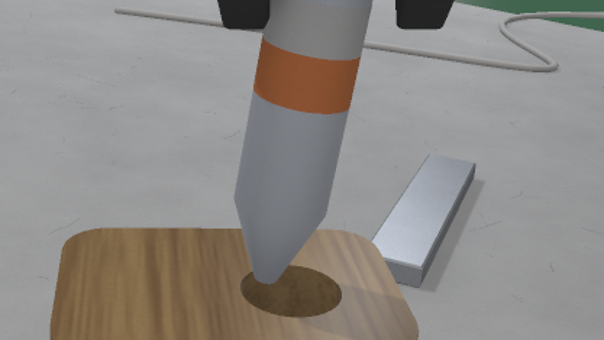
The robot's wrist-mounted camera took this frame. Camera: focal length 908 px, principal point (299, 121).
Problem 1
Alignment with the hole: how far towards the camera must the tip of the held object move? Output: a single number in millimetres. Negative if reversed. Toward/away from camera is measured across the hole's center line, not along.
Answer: 0
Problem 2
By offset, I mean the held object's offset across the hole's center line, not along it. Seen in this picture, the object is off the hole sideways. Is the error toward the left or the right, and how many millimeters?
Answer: Toward the left, 4 mm
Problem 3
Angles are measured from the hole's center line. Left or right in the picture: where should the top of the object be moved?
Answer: Left
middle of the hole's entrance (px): (291, 289)
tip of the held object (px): (265, 278)
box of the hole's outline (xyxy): [240, 265, 341, 317]
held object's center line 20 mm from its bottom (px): (288, 164)
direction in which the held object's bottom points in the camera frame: [-0.19, 0.93, 0.32]
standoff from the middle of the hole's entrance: 2 mm
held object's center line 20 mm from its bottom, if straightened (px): (276, 163)
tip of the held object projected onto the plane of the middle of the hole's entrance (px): (264, 287)
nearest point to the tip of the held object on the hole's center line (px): (292, 279)
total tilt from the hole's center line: 5°
